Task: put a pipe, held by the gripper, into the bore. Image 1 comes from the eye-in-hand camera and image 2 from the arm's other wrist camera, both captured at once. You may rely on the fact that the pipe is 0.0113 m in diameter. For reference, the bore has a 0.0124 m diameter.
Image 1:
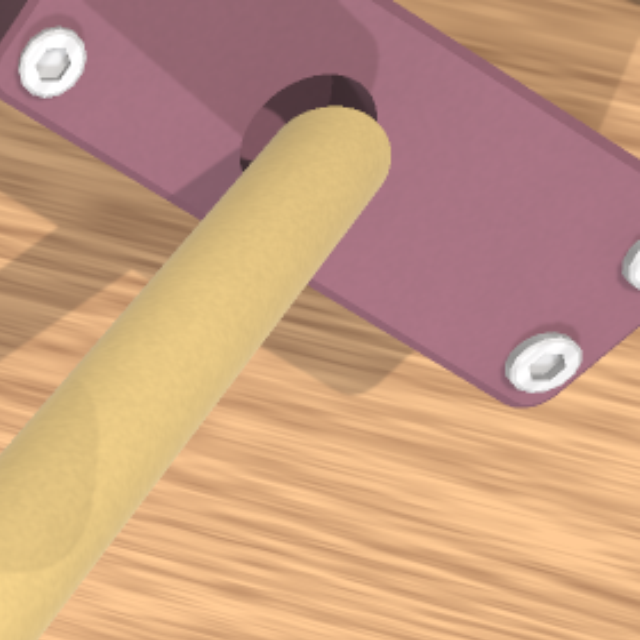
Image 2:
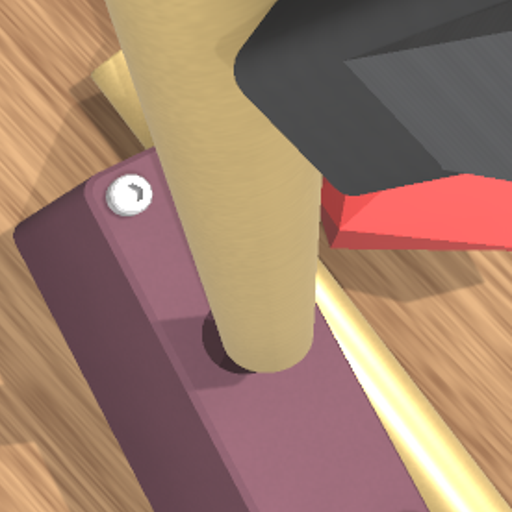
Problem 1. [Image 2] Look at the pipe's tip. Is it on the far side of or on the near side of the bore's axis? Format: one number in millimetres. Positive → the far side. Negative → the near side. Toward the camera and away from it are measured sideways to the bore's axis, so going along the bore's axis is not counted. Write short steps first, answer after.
Image 2: leading end at (266, 335), bore at (242, 335)
Image 1: leading end at (325, 163), bore at (307, 139)
Let g be the gap along the axis, d the offset away from image 2's camera, and s the offset downward in image 2
s ≈ 0.8 mm
In image 2 it looks 2.9 mm out along the axis: 0.5 g + 0.87 d = 2.9
In image 1 it looks 0.3 mm across the axis (down is positive): -0.99 d + 0.1 s = 0.3
Solving: g = 6.2 mm, d = -0.2 mm
=> -0.2
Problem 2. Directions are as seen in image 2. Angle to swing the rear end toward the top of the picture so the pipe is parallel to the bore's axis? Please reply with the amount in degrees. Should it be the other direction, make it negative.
-12
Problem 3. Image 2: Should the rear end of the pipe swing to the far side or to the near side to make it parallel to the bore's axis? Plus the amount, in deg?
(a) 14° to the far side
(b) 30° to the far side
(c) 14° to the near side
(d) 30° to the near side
b
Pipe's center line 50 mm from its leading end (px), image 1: (100, 441)
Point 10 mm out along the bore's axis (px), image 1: (334, 166)
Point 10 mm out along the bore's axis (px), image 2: (283, 327)
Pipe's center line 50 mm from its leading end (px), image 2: (253, 243)
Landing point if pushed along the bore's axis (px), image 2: (242, 340)
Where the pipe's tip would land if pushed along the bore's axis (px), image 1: (308, 146)
